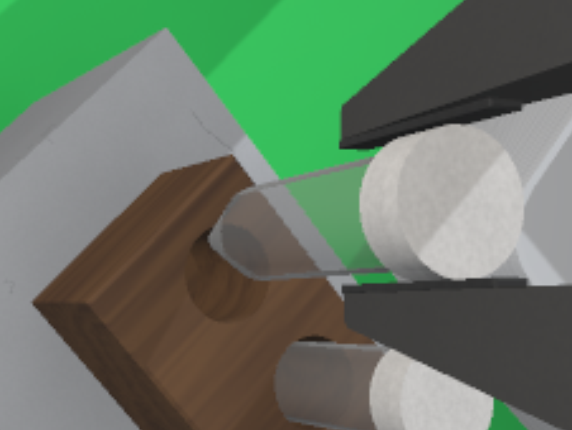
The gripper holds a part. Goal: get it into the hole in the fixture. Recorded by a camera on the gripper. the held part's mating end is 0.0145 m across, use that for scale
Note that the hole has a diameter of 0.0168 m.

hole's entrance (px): (228, 273)
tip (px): (218, 239)
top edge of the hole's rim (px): (224, 224)
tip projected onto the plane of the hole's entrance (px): (212, 240)
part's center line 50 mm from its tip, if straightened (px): (464, 210)

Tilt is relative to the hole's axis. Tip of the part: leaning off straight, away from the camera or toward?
Away

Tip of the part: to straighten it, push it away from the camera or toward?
Toward

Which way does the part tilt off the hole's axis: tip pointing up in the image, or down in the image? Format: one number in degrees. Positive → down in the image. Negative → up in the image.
1

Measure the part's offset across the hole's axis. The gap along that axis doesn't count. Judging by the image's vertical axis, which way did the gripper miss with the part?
Up

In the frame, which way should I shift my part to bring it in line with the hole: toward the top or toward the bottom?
bottom

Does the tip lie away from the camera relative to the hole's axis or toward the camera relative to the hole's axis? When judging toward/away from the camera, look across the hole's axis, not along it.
toward

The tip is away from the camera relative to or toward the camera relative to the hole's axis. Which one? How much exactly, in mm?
toward, 2.6 mm
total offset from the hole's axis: 6.4 mm
